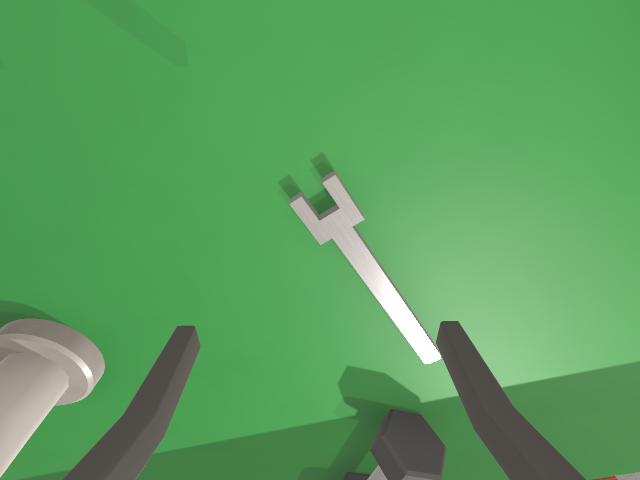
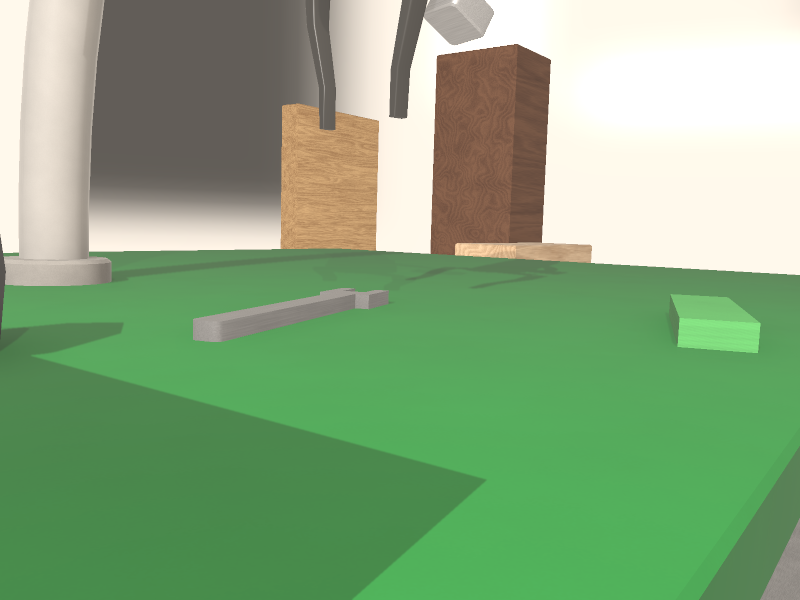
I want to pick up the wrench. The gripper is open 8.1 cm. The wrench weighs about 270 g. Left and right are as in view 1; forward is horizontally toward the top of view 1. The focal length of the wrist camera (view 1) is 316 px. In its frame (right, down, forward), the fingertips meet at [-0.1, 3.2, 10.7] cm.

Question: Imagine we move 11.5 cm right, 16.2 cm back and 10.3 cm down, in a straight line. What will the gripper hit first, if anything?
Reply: Nothing
